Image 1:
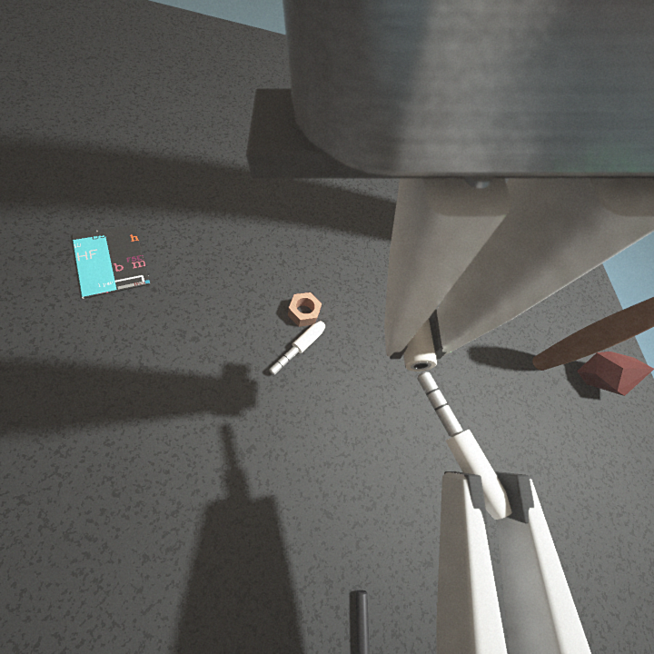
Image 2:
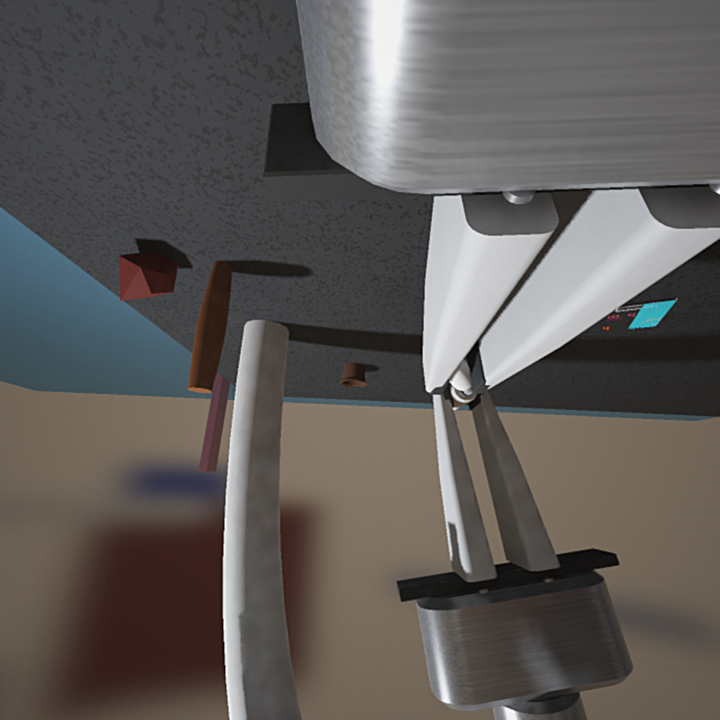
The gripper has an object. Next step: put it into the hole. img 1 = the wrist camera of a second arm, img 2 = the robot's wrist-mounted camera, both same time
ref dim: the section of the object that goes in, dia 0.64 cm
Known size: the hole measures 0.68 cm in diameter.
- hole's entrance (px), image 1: (420, 365)
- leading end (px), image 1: (422, 373)
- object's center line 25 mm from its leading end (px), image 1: (450, 424)
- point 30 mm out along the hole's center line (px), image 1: (430, 429)
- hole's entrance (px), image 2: (465, 389)
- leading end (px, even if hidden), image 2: (468, 389)
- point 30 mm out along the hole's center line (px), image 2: (481, 377)
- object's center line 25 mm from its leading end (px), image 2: (463, 381)
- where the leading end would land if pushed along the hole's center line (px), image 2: (466, 391)
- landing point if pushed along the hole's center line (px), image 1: (420, 365)
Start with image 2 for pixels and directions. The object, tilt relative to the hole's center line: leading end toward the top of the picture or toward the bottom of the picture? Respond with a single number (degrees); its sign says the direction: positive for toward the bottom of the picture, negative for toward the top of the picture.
-1
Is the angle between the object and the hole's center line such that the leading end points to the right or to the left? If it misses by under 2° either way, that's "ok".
right
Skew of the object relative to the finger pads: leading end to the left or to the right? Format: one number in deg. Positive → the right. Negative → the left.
+22
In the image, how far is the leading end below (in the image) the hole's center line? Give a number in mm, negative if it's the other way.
+1.1
